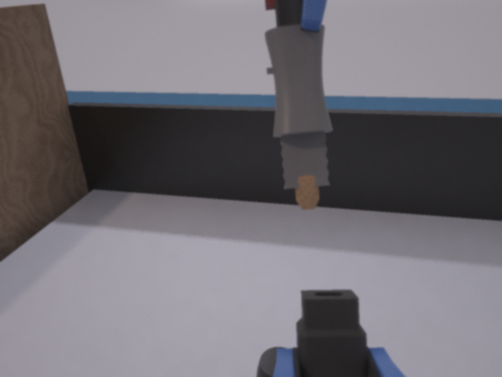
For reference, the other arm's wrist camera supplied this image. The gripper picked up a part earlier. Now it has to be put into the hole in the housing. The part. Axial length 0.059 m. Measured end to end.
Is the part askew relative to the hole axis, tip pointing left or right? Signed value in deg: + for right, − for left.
3
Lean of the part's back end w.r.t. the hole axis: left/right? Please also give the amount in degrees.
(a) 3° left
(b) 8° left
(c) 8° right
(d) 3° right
a
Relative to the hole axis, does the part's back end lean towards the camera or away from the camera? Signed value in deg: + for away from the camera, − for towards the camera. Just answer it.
-7
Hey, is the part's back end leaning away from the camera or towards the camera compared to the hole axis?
towards
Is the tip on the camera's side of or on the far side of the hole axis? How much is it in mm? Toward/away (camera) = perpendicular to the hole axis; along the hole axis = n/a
5 mm to the far side
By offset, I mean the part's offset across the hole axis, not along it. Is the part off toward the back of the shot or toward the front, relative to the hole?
Toward the back
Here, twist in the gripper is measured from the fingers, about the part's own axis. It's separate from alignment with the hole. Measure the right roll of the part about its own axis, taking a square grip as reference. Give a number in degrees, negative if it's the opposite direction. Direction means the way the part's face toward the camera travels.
-3
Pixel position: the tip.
[308, 209]
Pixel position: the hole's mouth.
[328, 294]
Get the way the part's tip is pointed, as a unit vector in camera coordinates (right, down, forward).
[0.09, 0.99, 0.07]
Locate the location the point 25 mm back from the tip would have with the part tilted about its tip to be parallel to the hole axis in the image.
[305, 115]
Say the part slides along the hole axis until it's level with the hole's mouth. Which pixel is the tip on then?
[310, 290]
